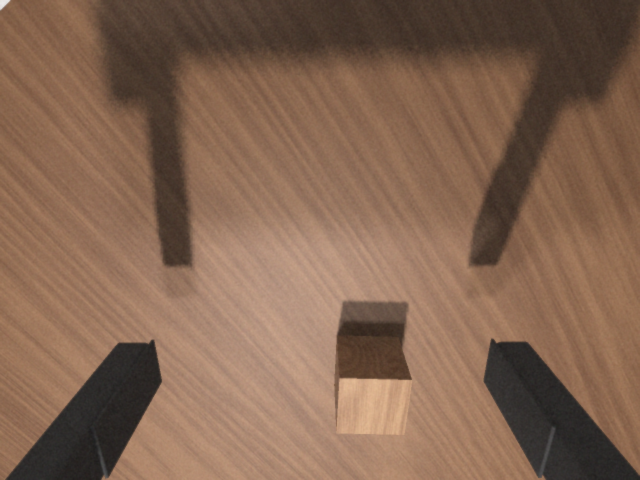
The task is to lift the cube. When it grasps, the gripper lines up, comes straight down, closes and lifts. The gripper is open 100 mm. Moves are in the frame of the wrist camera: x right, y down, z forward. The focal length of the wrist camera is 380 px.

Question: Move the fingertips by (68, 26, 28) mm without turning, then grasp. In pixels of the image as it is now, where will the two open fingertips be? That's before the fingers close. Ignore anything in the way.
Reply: (369, 405) and (633, 404)

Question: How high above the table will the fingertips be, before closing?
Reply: 17 mm

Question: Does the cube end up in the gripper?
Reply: No.

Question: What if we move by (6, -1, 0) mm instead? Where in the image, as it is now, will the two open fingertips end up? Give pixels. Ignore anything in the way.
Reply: (178, 356) and (506, 355)

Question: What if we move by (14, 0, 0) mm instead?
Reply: (205, 360) and (533, 360)
